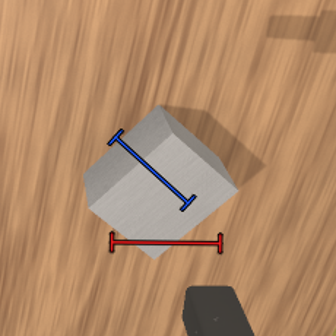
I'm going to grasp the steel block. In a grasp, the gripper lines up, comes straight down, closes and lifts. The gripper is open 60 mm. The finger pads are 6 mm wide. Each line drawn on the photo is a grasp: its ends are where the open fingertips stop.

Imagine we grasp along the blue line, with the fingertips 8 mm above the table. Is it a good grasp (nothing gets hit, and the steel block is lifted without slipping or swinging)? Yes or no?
Yes
